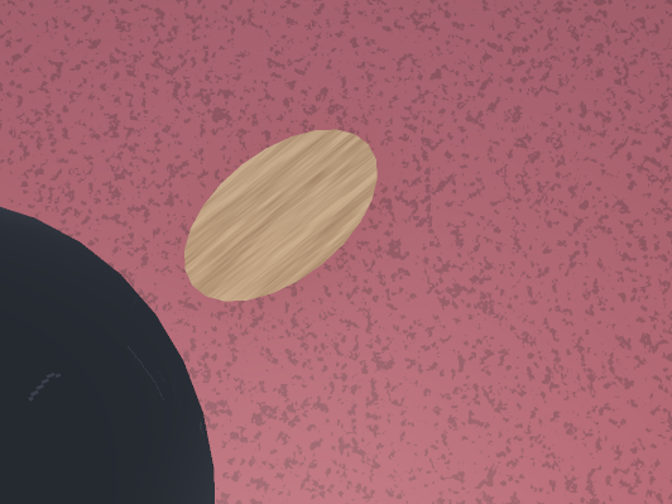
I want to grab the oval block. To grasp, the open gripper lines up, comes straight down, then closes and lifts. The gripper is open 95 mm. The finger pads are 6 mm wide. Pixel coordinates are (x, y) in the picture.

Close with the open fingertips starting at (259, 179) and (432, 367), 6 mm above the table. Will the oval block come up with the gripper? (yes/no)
no
